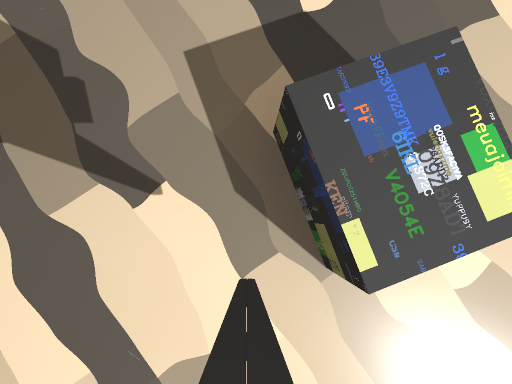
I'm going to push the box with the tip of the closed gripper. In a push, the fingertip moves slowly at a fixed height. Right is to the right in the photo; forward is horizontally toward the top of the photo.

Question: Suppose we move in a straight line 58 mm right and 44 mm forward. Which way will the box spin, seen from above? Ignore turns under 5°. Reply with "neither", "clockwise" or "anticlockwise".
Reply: neither

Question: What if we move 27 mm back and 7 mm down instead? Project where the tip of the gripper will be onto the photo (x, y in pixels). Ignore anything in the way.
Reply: (247, 339)

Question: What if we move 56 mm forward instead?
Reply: (247, 157)

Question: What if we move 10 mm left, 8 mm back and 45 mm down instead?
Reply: (230, 280)

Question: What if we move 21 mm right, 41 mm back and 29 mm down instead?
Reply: (286, 350)
